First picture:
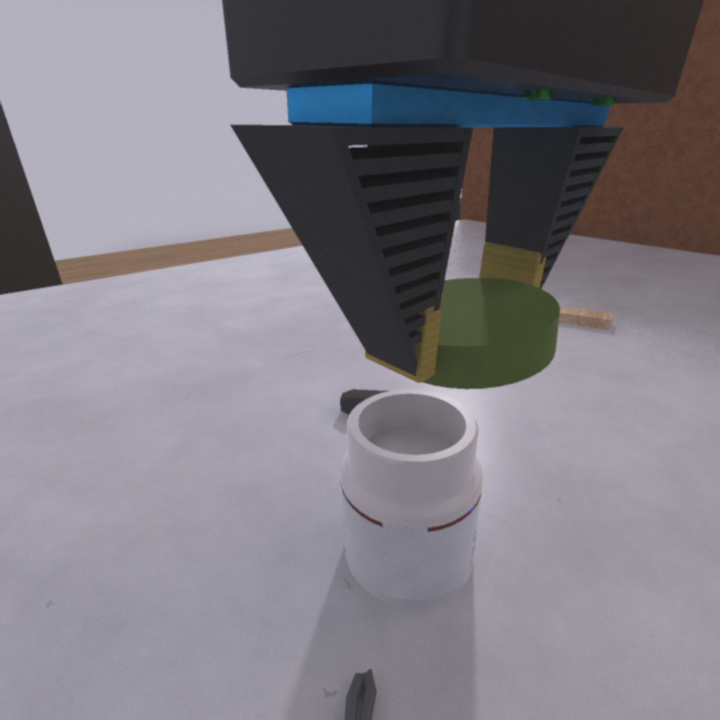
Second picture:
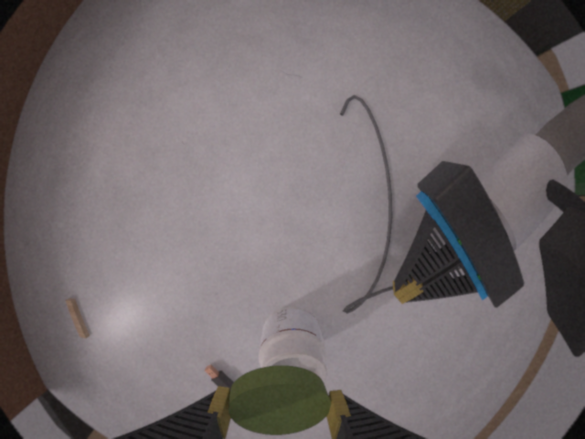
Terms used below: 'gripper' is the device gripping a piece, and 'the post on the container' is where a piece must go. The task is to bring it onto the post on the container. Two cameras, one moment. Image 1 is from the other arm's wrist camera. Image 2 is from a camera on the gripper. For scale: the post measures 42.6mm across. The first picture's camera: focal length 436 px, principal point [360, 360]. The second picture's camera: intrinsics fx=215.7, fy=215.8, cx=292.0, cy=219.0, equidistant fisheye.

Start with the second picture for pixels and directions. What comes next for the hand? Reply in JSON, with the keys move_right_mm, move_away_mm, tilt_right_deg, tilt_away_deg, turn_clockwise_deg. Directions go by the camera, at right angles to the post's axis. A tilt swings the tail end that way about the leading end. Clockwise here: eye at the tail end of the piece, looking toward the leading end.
{"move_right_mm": 9.0, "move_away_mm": 12.8, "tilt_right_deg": -5, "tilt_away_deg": -2, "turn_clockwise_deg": 0}

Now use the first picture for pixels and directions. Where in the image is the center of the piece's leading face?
[467, 345]

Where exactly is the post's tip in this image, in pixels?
[411, 420]

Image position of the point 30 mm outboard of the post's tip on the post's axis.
[413, 336]

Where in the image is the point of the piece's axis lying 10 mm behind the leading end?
[467, 313]

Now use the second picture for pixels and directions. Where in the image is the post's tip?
[294, 377]

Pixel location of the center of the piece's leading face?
[278, 395]

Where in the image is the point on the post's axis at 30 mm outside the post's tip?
[296, 412]

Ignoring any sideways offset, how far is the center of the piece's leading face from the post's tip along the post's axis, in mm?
27.5 mm

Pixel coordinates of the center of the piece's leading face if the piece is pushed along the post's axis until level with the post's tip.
[279, 363]

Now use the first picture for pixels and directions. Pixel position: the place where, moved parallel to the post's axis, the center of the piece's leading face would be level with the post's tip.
[460, 422]

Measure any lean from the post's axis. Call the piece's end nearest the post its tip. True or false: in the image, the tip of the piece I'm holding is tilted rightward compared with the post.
True

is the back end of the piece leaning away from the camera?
no

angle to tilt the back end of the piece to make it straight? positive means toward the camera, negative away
-4°
